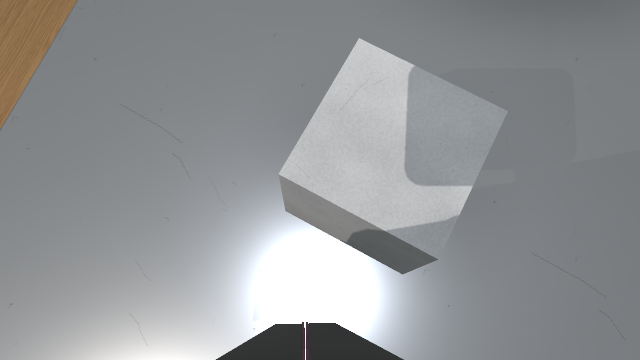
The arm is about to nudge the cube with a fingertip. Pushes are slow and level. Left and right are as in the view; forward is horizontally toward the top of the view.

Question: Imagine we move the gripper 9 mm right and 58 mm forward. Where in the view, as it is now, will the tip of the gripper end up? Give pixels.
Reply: (333, 155)

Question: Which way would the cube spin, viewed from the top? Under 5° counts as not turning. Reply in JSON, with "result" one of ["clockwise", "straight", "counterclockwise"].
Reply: {"result": "clockwise"}

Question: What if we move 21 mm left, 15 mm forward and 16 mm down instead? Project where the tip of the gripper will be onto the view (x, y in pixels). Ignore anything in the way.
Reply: (245, 284)

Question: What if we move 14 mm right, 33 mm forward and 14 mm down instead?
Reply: (343, 232)

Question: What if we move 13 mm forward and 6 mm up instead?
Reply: (305, 285)
